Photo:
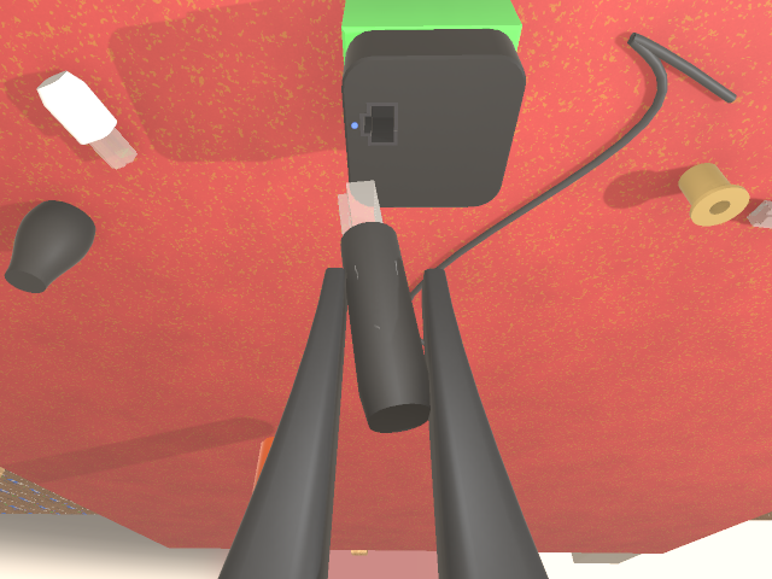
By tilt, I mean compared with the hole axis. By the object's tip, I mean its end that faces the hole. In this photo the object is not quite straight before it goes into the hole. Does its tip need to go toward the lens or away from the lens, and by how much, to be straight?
Away from the lens, 3°
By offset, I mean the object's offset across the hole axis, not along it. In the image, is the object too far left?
Yes
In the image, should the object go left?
No
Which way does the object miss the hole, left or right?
left
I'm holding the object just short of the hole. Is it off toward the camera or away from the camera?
It's off toward the camera.
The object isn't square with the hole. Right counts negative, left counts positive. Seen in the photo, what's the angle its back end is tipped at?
-9°
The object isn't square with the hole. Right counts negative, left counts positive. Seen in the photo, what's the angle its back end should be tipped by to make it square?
9°
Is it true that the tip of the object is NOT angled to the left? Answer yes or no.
no
